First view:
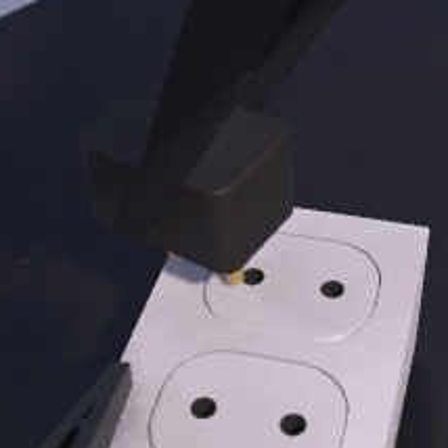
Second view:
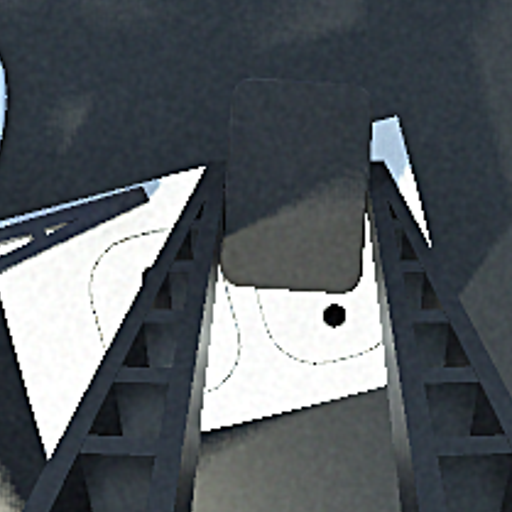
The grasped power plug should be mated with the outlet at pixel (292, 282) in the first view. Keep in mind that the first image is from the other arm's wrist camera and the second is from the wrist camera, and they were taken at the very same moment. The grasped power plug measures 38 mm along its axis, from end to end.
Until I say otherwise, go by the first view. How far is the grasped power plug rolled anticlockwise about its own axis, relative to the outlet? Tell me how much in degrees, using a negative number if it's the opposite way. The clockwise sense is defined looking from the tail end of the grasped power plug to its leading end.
-19
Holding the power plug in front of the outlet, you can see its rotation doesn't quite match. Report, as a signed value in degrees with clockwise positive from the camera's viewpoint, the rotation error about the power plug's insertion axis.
+19 degrees
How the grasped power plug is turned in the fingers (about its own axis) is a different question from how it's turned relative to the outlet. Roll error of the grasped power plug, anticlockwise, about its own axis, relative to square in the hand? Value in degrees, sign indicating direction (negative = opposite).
-4
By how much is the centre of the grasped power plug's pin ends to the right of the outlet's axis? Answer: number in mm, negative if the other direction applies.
-20
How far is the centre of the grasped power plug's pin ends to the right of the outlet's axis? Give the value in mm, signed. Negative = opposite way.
-20
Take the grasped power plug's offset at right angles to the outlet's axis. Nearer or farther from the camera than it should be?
farther
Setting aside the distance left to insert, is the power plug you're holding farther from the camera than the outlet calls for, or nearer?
Farther
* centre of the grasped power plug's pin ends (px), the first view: (201, 264)
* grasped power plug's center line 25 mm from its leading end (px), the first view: (189, 181)
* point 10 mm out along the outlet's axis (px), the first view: (291, 251)
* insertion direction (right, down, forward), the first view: [-0.01, 0.61, 0.79]
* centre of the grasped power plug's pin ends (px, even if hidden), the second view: (296, 186)
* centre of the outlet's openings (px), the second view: (324, 276)
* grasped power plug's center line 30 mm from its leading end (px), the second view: (296, 186)
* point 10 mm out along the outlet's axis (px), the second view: (325, 280)
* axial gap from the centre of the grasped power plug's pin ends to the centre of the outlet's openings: 3 mm
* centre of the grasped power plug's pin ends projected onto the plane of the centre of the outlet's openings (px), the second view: (296, 186)
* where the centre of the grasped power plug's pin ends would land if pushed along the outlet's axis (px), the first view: (202, 271)
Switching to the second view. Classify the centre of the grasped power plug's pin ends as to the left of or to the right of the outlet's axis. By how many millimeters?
left, 6 mm
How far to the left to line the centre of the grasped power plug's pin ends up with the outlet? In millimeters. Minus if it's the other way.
-6
